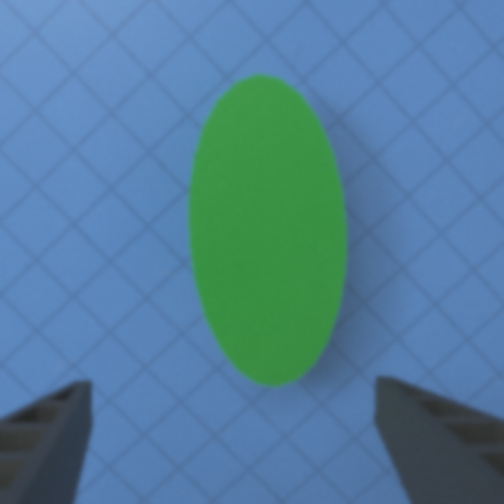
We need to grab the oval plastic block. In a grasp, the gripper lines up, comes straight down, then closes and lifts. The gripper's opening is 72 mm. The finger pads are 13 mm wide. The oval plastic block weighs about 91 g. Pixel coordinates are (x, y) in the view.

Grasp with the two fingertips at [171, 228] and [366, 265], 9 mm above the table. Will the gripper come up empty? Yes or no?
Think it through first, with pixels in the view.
Way in: clear.
The fingers overlap it by 14 mm from their tips.
Width at the pads: 56 mm
Once gripped, the pads press on it about 5° from head-on.
Weight: about 91 g
Center of mass: [263, 230], 6 mm horizontally from the middle of where it's gripped
The pads can hold that.
Answer: No
